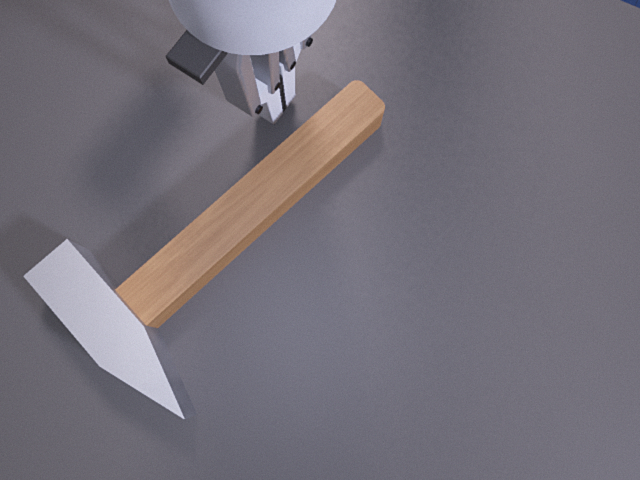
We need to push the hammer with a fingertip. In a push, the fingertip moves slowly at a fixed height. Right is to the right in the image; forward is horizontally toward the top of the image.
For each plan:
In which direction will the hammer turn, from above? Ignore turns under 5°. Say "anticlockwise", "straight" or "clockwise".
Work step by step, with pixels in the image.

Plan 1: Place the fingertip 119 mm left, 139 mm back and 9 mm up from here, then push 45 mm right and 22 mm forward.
Center of mass: (124, 309)
Path: (29, 355) to (122, 311)
Looking along the push, its line passes 1 mm right of the center of mass.
That leaves almost no lever to turn it.
Answer: straight
